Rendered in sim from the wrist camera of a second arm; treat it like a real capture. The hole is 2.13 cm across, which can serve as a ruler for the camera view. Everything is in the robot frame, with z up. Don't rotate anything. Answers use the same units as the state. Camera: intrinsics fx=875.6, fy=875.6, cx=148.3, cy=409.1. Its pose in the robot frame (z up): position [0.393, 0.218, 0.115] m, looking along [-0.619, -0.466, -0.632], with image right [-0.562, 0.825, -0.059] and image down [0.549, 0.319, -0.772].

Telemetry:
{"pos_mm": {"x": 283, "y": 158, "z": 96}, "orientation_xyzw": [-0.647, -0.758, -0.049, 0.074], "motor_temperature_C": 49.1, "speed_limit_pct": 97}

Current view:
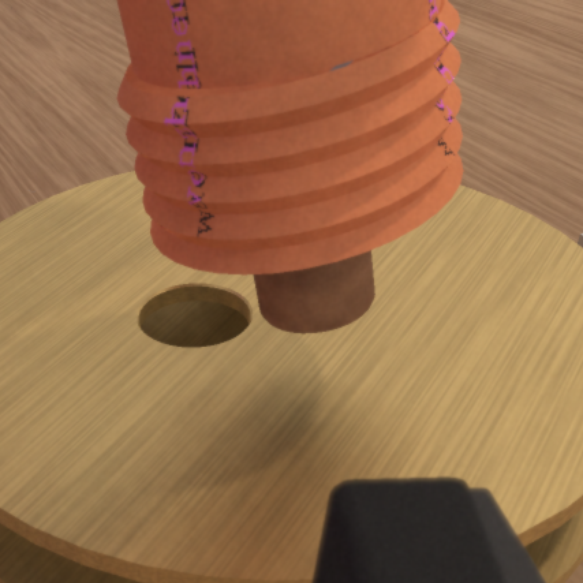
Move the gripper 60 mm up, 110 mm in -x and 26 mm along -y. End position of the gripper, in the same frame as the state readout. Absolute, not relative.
{"x": 173, "y": 132, "z": 156}

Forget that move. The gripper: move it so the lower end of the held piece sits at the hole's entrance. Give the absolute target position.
{"x": 279, "y": 131, "z": 83}
